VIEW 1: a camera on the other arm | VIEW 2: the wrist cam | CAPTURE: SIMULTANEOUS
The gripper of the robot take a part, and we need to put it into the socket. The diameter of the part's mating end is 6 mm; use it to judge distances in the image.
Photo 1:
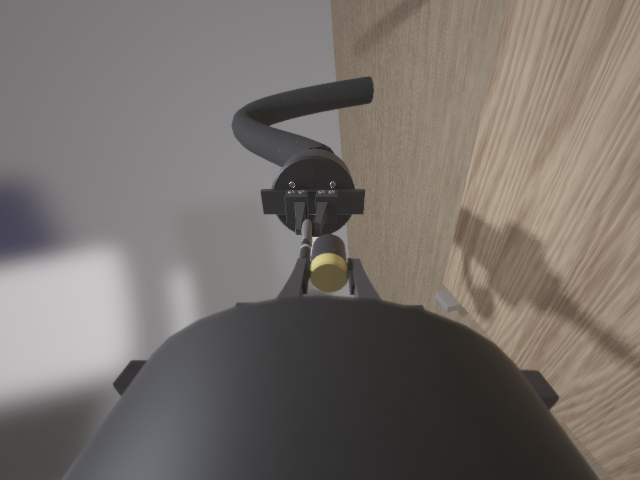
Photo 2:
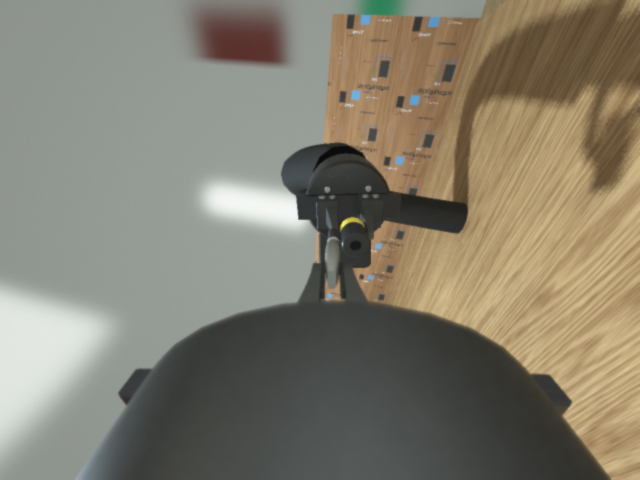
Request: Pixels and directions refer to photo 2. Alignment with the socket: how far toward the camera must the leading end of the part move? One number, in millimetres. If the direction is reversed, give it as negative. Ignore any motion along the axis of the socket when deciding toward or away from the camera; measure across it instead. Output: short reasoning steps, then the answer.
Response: Tip at (333, 232), socket at (355, 245)
Gap along the axis ≈ 3.0 mm
Pushed straight in, it lands at (333, 230)
Its miss has a component of 17.7 px toward the camera
Scale that way ≈ 1.54 px/mm
Offset = 17.7 / 1.54 = 11.5 mm
Final answer: -11.5
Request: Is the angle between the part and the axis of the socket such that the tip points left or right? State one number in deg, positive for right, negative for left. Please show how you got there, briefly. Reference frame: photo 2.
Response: Tip at (333, 232)
30 mm back along its center line: (332, 263)
If it were straight, that would be at (334, 262)
The difference has a component of 2.3 px left
At about 2.25 px/mm, that's 2.3 / 2.25 = 1.0 mm
Its tail end leans asin(1.0 / 30) = 2° that way, so its tip points right
Final answer: 2
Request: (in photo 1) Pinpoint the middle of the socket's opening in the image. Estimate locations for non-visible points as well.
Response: (328, 247)
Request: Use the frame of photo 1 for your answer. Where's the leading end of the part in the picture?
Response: (304, 261)
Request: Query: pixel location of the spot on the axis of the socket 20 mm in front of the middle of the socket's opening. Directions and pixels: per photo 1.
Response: (328, 229)
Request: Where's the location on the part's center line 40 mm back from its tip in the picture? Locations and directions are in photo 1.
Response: (308, 226)
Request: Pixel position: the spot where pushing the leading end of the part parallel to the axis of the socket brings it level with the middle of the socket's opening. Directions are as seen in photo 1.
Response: (303, 264)
